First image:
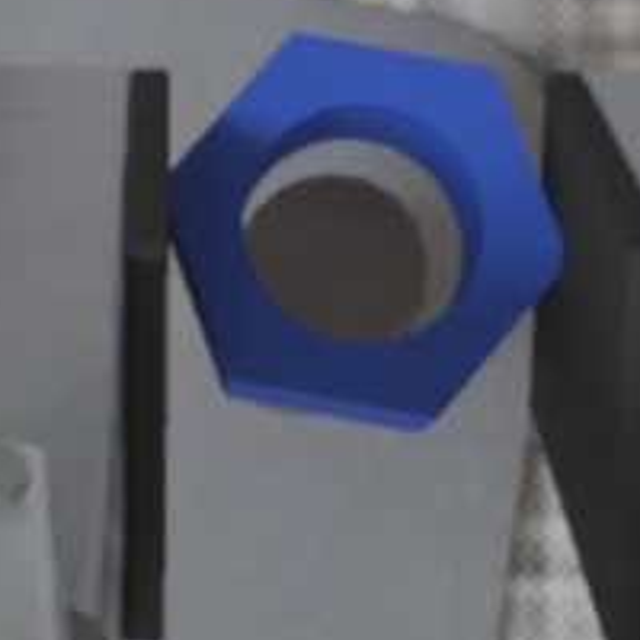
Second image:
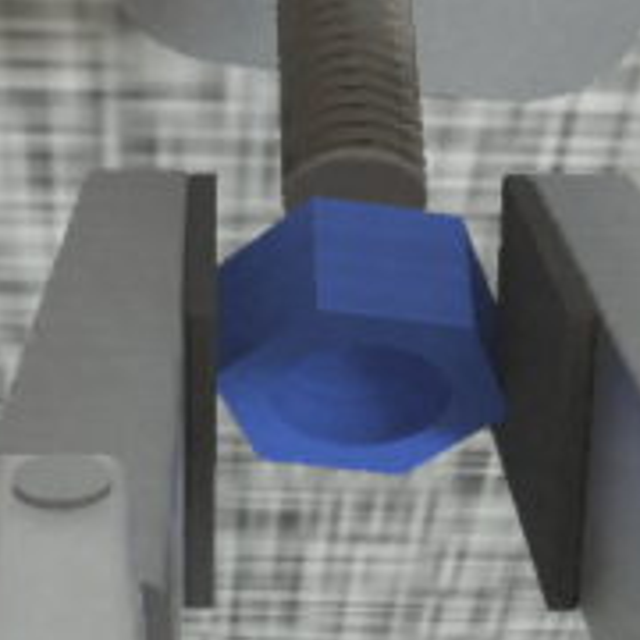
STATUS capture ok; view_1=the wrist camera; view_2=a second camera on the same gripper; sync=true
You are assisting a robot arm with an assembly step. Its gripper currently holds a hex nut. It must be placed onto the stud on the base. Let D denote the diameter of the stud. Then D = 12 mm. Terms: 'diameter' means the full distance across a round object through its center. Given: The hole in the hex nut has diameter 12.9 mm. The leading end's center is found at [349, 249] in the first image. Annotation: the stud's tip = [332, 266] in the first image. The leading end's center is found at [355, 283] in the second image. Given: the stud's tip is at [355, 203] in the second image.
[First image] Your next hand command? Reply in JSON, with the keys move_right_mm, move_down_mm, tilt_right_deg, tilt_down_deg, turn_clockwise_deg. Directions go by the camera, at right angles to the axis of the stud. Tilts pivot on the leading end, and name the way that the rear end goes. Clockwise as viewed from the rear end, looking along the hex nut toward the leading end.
{"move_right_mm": -0.4, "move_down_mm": -0.2, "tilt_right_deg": 0, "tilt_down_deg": 0, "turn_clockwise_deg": 0}
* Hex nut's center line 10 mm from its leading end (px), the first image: [363, 221]
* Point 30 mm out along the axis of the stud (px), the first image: [376, 179]
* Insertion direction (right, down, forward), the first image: [-0.01, 0.27, 0.96]
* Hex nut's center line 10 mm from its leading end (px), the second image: [361, 394]
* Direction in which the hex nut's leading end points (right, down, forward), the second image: [0.00, -0.72, 0.69]
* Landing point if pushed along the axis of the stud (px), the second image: [350, 202]
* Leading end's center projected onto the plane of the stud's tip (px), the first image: [339, 269]
